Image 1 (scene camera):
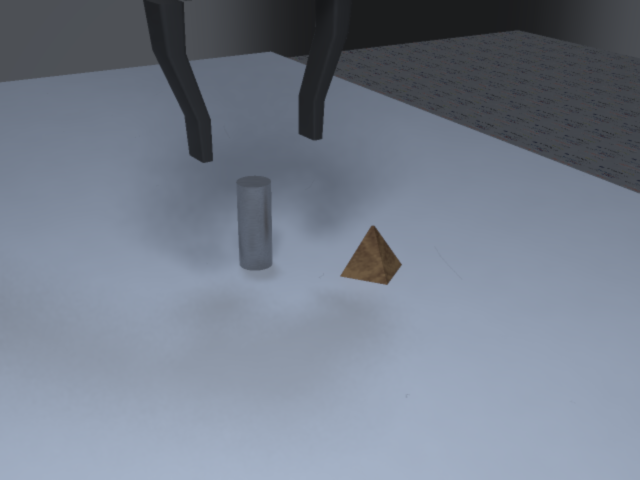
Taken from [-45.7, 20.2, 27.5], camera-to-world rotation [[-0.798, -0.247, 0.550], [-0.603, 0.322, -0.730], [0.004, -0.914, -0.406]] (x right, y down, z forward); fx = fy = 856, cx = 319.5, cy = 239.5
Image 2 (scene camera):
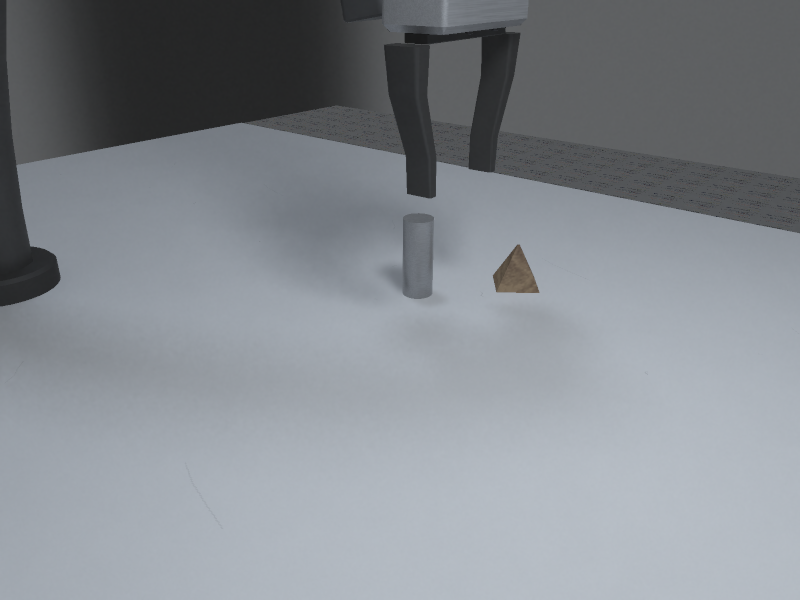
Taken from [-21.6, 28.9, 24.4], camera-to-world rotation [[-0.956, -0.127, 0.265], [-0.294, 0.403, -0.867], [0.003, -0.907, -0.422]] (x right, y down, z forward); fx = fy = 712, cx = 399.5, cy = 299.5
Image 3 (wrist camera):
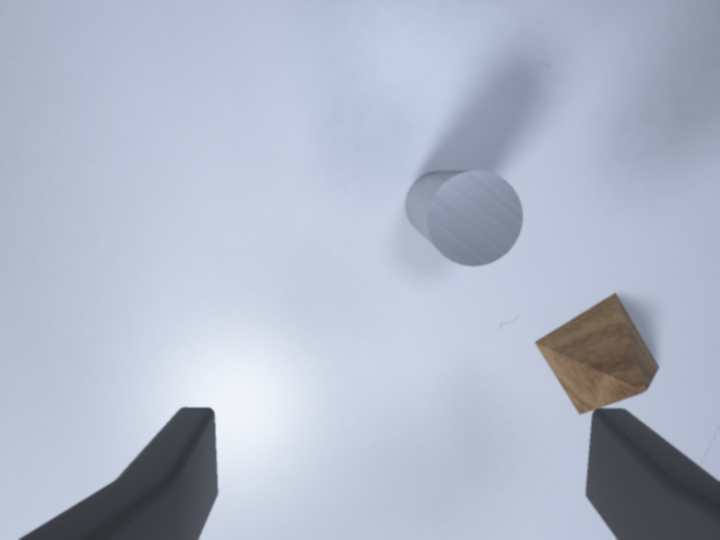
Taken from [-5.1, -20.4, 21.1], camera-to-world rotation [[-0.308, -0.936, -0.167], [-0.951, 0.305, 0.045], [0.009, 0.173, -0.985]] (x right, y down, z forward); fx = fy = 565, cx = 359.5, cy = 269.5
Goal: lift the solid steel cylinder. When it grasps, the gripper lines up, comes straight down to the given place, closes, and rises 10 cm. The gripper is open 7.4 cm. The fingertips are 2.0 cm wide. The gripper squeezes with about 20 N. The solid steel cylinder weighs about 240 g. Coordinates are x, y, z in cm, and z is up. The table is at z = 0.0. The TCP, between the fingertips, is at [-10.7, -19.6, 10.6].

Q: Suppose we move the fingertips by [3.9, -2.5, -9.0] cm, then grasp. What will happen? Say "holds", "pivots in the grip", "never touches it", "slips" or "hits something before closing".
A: holds

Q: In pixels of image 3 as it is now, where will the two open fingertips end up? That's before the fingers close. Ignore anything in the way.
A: [310, 202] and [525, 203]

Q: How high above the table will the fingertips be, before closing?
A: 1.6 cm
